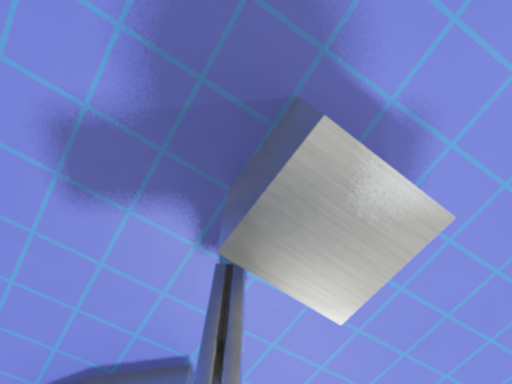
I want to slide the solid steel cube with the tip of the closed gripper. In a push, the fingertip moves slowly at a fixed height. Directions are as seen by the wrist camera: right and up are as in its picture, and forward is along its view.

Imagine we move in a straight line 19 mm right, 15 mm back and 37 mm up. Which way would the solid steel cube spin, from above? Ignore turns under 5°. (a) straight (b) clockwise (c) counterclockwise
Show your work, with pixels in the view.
The push goes from (230, 283) to (273, 204).
In the view, it goes mostly up.
The center of mass is at (317, 200). Projected to the push's height, it's at (311, 187).
The push's line passes left of the center of mass.
Pushing up, left of the center of mass, turns it clockwise.
Answer: b

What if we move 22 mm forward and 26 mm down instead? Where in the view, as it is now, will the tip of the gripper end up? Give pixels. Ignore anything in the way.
(234, 319)

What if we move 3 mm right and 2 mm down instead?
(238, 287)

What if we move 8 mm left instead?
(212, 283)
